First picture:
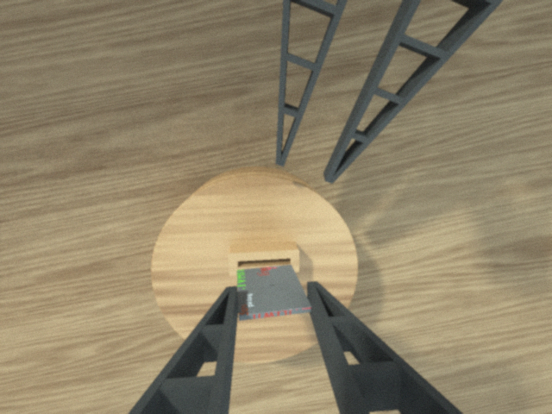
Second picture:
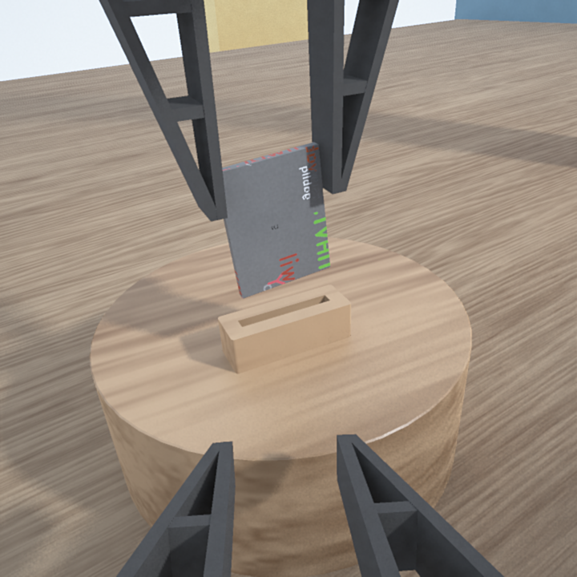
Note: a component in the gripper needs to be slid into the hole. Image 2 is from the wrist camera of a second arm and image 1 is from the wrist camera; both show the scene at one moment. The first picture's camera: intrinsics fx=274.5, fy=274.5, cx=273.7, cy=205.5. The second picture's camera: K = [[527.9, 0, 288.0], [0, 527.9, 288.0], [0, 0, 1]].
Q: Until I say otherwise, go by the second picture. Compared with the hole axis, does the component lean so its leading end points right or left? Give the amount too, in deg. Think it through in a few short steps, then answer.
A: Leading end at x=286, y=281
30 mm back along its center line: x=268, y=165
If it were straight, that would be at x=278, y=162
The difference has a component of 10.2 px left
At about 4.6 px/mm, that's 10.2 / 4.6 = 2.2 mm
Its tail end leans asin(2.2 / 30) = 4° that way, so its leading end points right
So: 4 deg right
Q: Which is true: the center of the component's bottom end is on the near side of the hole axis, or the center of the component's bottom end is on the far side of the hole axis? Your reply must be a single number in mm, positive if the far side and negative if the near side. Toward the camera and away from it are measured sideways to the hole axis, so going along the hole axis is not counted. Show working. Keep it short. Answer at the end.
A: The second picture: leading end at x=286, y=281, hole at x=285, y=310
The first picture: leading end at x=264, y=269, hole at x=264, y=262
Let g be the gap along the axis, d the offset away from the second picture's camera, and s the offset to the right in the second picture
s ≈ 0.7 mm
In the second picture it looks 7.2 mm out along the axis: 0.84 g + 0.55 d = 7.2
In the first picture it looks 2.7 mm out along the axis: 0.44 g + 0.82 d - 0.36 s = 2.7
Solving: g = 9.6 mm, d = -1.5 mm
So: -1.5
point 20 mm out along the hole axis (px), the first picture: x=265, y=285
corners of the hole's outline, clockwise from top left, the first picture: x=237, y=261, x=290, y=258, x=290, y=264, x=237, y=267
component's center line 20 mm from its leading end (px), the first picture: x=270, y=293
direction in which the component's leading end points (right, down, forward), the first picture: [-0.15, -0.23, 0.96]
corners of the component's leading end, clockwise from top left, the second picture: x=239, y=295, x=326, y=264, x=330, y=267, x=242, y=299
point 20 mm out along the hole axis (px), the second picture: x=280, y=240
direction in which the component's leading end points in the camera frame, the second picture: [0.13, 0.83, 0.55]
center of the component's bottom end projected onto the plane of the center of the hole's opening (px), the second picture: x=288, y=313
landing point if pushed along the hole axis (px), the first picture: x=263, y=259
